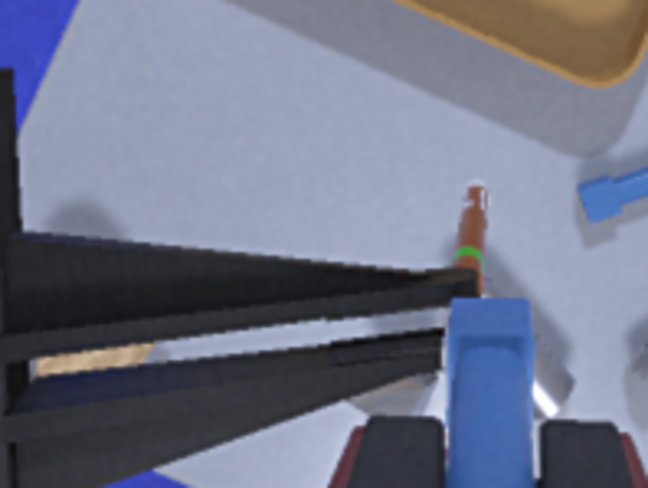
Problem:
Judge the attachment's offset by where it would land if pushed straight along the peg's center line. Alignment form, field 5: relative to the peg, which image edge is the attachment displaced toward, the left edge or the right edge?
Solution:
Right edge

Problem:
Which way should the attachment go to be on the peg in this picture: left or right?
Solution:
left

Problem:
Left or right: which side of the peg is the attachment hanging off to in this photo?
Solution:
right

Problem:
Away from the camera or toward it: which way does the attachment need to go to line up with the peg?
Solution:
away

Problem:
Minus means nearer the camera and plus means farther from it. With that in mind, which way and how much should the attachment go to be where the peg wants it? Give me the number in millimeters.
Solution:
+3.6 mm

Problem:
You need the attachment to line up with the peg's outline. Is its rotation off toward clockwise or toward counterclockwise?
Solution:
It's off toward clockwise.

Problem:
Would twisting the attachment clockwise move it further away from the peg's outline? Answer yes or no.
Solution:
Yes

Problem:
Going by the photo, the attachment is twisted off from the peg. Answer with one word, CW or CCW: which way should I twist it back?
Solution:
CCW

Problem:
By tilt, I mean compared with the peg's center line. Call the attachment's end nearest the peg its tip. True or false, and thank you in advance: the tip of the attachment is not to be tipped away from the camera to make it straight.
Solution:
False

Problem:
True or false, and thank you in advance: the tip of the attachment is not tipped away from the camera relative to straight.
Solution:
True
